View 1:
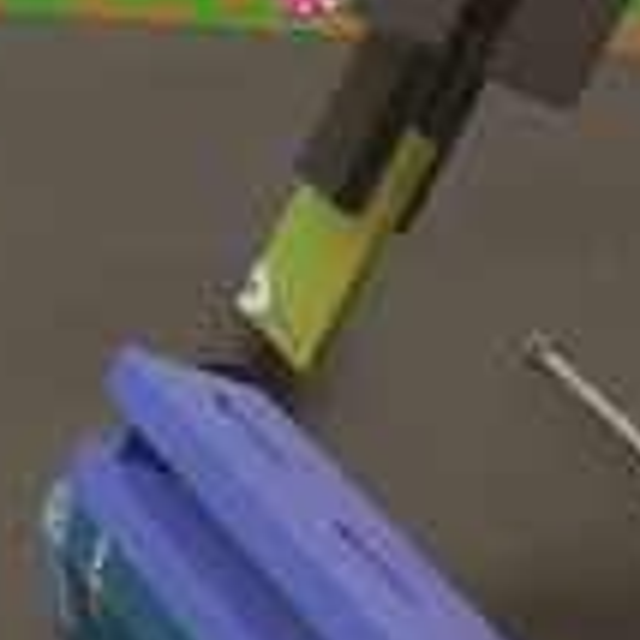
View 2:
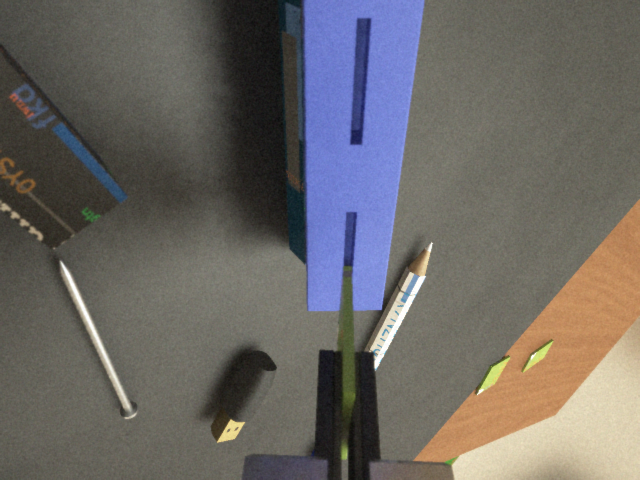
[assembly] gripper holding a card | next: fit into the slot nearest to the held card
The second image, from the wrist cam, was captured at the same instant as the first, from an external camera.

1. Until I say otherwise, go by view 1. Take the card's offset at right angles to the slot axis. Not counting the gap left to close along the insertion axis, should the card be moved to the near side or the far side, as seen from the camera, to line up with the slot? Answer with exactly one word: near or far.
near
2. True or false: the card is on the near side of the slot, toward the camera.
False
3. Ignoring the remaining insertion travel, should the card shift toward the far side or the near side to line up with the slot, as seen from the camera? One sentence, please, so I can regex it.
It should shift toward the near side.
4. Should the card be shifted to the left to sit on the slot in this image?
No
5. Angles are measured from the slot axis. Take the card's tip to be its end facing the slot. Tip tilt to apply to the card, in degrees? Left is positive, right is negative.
-4°
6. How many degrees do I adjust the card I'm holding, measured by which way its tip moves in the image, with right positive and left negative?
4°
